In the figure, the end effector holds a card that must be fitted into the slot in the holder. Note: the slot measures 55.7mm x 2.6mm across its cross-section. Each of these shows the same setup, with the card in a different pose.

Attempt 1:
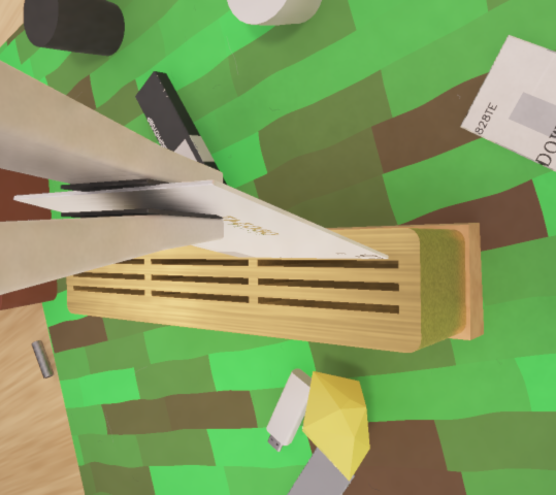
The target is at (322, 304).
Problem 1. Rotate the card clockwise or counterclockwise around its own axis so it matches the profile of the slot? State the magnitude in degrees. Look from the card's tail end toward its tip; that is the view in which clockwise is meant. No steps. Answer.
0 degrees

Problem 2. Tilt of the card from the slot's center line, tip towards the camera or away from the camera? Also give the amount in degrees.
8 degrees away

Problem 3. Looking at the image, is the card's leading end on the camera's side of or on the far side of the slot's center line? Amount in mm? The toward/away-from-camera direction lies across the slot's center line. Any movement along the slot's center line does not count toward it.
3 mm to the camera's side

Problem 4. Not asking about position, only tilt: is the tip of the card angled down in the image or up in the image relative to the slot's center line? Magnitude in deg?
9 degrees down

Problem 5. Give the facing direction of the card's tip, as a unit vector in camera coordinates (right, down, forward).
[0.52, 0.16, 0.84]

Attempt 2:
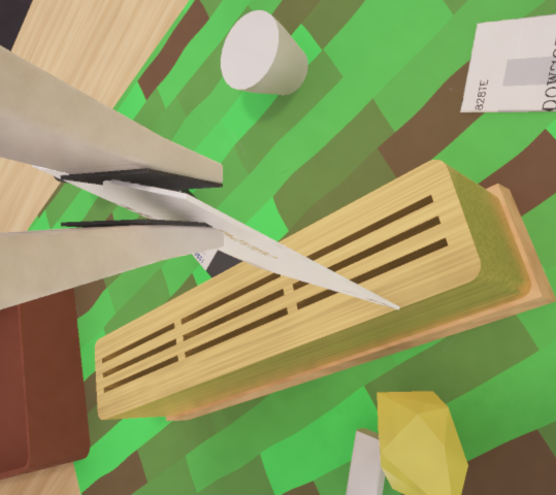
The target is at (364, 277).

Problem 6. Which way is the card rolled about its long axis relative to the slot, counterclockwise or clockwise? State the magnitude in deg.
33 degrees clockwise

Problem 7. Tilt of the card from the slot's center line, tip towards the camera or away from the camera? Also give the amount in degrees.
4 degrees away

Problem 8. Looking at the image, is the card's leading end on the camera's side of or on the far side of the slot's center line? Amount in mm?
11 mm to the far side

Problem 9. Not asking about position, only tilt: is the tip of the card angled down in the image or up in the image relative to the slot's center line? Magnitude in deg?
8 degrees down

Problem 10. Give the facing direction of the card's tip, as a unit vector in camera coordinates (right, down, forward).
[0.59, 0.30, 0.75]

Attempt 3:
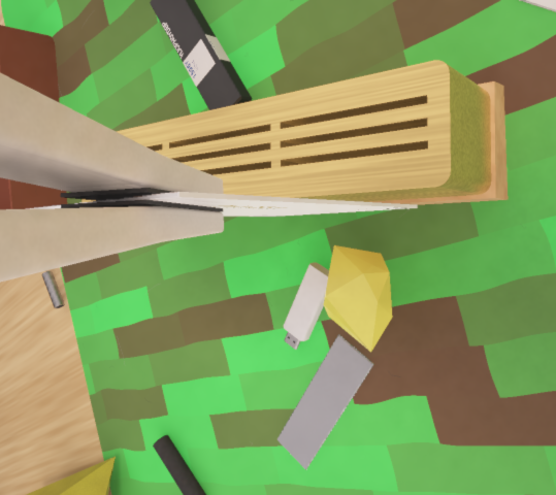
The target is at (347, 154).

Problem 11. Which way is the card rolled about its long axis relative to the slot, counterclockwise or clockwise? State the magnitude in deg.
0 degrees

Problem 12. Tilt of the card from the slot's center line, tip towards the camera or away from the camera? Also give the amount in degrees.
2 degrees towards

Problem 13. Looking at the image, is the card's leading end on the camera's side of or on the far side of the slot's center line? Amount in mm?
7 mm to the camera's side

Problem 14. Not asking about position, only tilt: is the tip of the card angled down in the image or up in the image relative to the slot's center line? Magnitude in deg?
2 degrees up

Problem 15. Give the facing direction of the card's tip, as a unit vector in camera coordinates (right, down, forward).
[0.66, -0.03, 0.75]

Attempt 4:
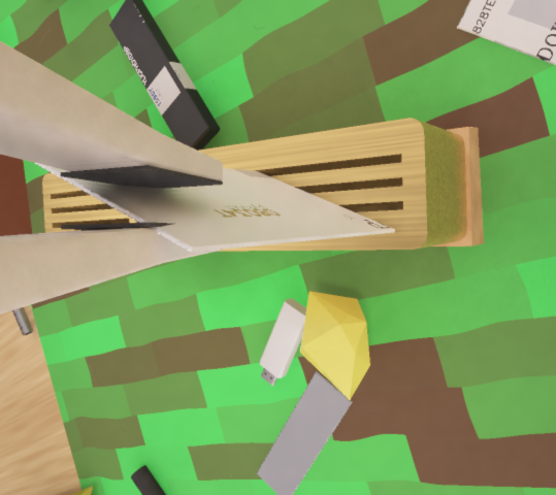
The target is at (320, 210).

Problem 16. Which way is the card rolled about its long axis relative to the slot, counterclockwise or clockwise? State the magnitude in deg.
23 degrees clockwise

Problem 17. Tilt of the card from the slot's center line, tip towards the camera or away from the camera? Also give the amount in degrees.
0 degrees

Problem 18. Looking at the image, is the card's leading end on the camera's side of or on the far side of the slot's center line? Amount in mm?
1 mm to the camera's side

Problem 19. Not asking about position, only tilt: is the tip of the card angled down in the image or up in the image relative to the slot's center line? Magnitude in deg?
0 degrees

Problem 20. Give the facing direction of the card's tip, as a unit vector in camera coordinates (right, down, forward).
[0.58, -0.06, 0.81]

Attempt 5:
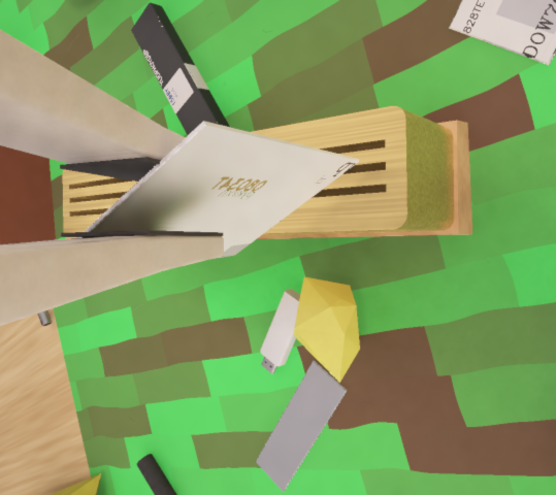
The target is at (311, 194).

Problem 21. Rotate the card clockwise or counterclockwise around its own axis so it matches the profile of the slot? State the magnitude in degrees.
32 degrees clockwise

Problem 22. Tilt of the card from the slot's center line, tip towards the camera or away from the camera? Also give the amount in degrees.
12 degrees away

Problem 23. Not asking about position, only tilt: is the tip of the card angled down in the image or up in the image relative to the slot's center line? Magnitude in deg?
2 degrees up

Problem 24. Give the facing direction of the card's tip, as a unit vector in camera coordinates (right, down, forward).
[0.45, -0.07, 0.89]

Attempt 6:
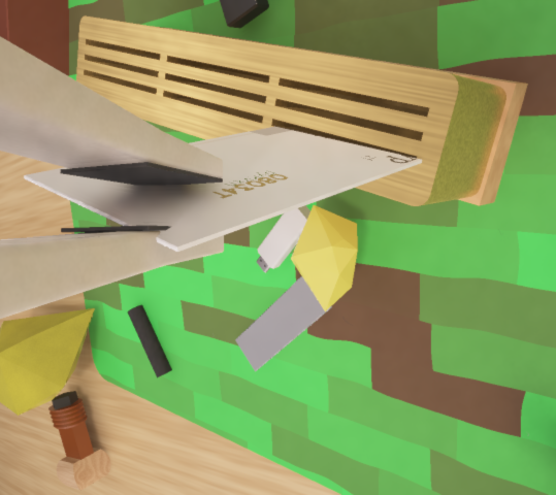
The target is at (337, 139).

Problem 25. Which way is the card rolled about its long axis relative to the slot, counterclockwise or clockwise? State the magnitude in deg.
2 degrees counterclockwise

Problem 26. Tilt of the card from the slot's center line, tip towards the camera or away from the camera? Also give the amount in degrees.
2 degrees towards

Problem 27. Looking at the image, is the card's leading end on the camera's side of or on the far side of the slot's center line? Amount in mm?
5 mm to the camera's side

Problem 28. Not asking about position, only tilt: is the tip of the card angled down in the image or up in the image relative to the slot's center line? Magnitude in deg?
9 degrees up

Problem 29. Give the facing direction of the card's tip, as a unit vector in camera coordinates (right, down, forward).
[0.67, -0.28, 0.69]

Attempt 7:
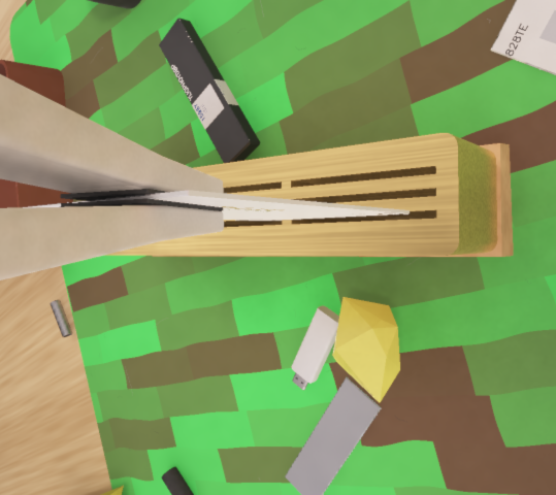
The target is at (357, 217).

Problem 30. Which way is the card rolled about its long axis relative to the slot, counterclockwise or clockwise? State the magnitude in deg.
0 degrees

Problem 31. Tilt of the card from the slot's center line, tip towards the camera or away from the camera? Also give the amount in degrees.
0 degrees

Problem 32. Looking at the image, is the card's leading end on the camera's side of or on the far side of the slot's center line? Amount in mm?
0 mm

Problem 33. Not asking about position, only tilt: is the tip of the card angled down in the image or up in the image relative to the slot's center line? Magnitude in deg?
0 degrees

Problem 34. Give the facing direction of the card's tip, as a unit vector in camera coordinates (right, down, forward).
[0.62, -0.01, 0.78]

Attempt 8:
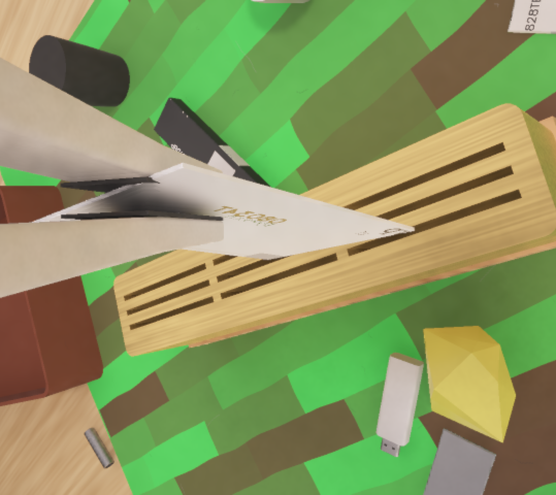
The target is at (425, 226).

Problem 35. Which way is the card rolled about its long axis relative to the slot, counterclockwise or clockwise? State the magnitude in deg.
8 degrees clockwise

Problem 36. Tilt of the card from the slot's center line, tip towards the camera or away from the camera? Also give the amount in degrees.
2 degrees towards

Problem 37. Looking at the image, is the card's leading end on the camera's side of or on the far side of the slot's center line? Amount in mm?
25 mm to the far side

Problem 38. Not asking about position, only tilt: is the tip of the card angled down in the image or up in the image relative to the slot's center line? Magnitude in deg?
6 degrees down

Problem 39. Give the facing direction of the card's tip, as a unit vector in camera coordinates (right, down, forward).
[0.64, 0.10, 0.76]
